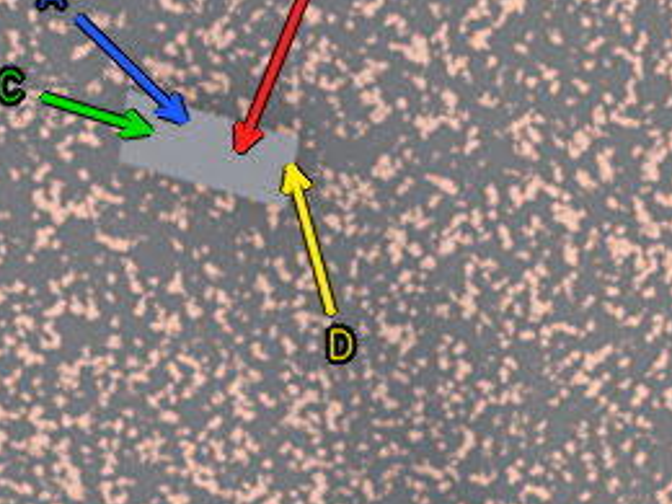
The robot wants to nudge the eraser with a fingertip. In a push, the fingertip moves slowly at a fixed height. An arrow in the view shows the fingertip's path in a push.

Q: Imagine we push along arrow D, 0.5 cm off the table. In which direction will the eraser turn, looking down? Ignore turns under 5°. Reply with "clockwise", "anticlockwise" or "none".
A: anticlockwise
